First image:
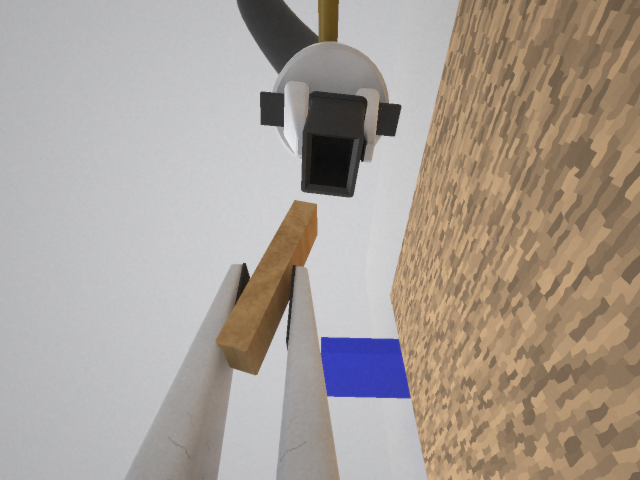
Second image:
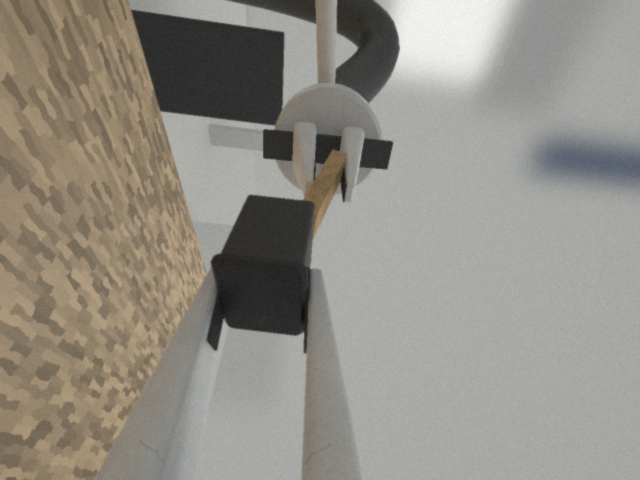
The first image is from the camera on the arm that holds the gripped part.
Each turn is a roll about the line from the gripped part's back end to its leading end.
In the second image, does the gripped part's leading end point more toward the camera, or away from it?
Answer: toward

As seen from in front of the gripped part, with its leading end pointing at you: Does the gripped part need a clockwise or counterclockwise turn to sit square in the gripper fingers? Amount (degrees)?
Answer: counterclockwise, 3°

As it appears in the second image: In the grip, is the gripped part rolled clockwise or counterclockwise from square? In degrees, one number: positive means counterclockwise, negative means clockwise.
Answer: -3
